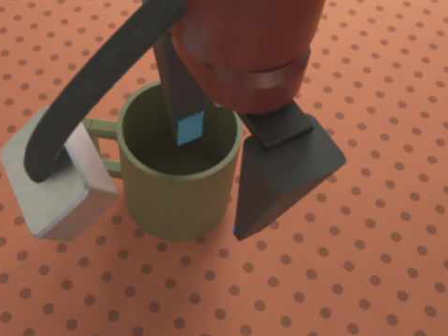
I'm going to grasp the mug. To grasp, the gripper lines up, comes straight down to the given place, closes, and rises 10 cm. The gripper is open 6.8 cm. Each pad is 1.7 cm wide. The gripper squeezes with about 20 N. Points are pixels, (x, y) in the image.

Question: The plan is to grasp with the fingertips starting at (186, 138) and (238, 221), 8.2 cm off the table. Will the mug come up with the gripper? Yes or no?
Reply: Yes
